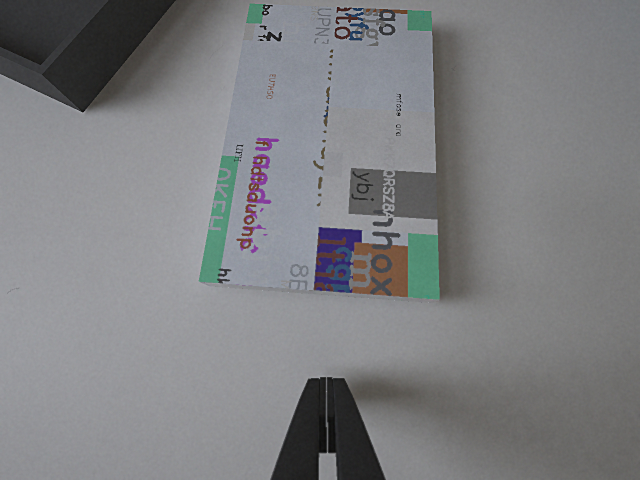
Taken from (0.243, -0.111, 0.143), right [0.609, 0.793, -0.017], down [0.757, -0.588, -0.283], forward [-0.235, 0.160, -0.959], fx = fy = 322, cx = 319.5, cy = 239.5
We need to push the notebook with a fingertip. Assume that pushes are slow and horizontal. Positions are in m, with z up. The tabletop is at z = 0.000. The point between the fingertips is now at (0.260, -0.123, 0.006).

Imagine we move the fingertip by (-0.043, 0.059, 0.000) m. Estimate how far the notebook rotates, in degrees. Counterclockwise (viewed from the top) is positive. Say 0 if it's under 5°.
10

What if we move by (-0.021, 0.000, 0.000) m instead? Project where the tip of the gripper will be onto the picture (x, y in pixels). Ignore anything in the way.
(293, 345)

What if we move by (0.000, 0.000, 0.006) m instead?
(326, 394)
